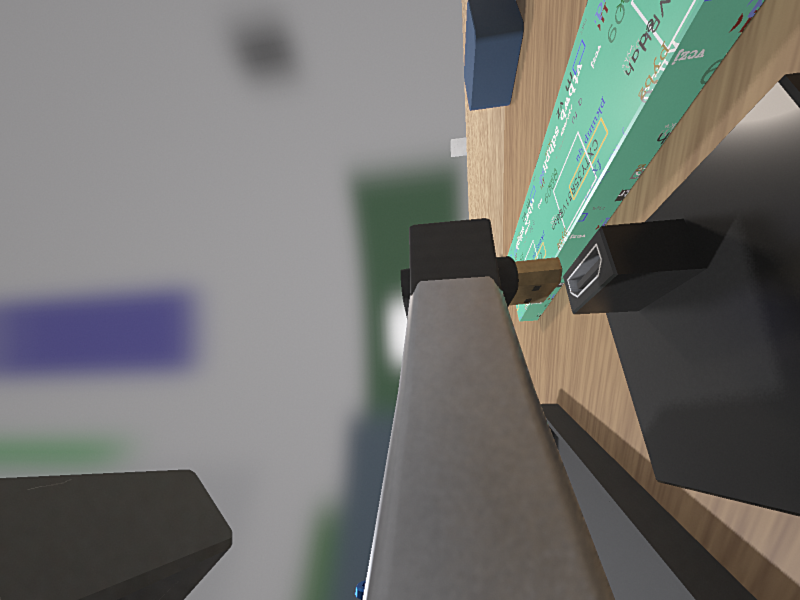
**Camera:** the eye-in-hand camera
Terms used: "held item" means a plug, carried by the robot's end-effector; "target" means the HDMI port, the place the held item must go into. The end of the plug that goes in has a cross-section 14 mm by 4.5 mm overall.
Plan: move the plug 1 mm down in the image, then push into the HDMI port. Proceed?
No. That move goes the wrong way. Tilt the plug's rear end 3° farther from the camera, pivoting on its tip. Shift the plug 1 mm up in the image. Then slide it straight in.
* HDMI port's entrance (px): [583, 275]
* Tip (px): [549, 283]
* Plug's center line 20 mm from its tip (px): [455, 292]
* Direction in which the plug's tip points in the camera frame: [0.99, -0.09, -0.07]
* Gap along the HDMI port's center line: 7 mm
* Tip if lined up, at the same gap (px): [549, 277]
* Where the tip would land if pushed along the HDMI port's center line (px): [584, 281]
